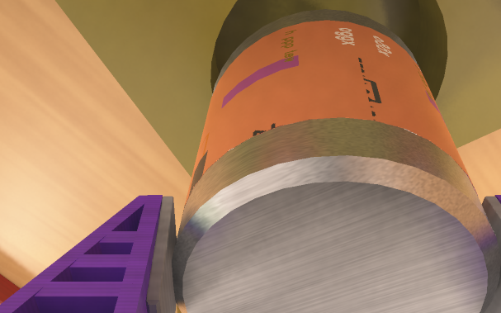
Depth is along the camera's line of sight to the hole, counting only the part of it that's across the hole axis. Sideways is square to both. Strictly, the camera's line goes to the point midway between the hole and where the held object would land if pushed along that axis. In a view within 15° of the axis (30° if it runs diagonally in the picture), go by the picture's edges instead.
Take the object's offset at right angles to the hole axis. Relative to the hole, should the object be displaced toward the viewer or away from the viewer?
Toward the viewer
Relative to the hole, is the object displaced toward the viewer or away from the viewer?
Away from the viewer
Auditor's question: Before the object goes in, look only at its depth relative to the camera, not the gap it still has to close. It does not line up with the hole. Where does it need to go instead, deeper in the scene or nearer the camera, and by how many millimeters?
Nearer the camera, 5.2 mm
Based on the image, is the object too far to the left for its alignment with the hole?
Yes
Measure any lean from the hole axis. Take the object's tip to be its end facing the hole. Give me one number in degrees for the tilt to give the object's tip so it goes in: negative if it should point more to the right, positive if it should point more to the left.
+5°
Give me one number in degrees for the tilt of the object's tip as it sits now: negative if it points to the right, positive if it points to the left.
-5°
